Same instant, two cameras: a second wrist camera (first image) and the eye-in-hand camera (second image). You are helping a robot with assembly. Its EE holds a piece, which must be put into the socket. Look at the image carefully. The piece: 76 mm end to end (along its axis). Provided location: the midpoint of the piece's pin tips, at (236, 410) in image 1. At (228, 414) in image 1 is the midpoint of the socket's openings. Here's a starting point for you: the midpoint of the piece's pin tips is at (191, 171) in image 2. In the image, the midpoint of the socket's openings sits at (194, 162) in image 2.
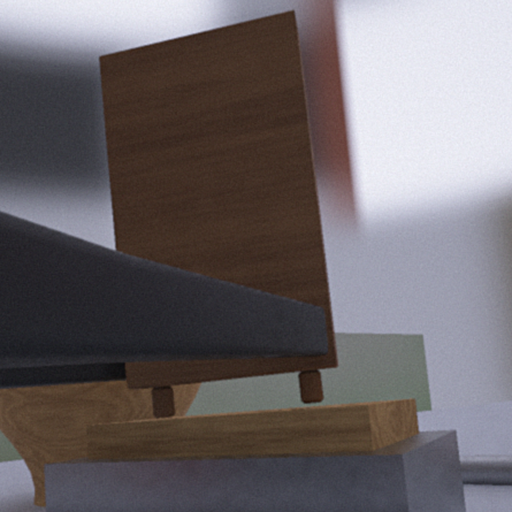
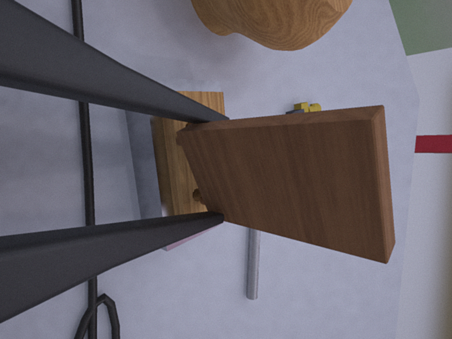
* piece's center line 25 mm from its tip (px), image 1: (223, 285)
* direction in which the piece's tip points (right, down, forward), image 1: [0.10, 0.99, -0.09]
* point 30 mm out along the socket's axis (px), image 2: (248, 165)
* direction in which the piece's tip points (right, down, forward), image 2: [-0.71, -0.05, 0.70]
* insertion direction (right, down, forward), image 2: [-0.74, -0.06, 0.67]
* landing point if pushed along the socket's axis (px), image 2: (190, 171)
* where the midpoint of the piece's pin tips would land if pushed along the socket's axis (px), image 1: (237, 413)

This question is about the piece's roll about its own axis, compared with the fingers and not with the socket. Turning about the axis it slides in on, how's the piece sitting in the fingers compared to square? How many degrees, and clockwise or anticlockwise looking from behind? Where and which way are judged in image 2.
31 degrees anticlockwise

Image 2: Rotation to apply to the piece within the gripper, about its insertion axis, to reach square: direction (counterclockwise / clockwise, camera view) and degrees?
clockwise, 31°

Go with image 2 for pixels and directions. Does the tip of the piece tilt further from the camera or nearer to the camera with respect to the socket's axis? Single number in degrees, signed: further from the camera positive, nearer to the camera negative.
2

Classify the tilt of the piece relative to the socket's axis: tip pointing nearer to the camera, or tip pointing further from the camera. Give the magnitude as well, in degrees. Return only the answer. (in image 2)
2 degrees further

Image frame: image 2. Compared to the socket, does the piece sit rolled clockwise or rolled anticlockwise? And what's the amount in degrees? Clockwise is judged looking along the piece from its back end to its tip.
18 degrees anticlockwise

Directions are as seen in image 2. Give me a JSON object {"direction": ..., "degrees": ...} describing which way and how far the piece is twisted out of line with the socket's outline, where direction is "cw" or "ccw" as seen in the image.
{"direction": "ccw", "degrees": 18}

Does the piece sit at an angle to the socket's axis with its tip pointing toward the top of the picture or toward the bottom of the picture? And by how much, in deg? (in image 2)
0 degrees

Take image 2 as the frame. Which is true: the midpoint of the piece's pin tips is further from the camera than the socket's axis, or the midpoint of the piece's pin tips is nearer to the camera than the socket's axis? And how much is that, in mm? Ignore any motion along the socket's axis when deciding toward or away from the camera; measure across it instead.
1.8 mm nearer

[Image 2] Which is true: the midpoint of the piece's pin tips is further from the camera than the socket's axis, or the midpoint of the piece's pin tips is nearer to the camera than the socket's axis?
nearer
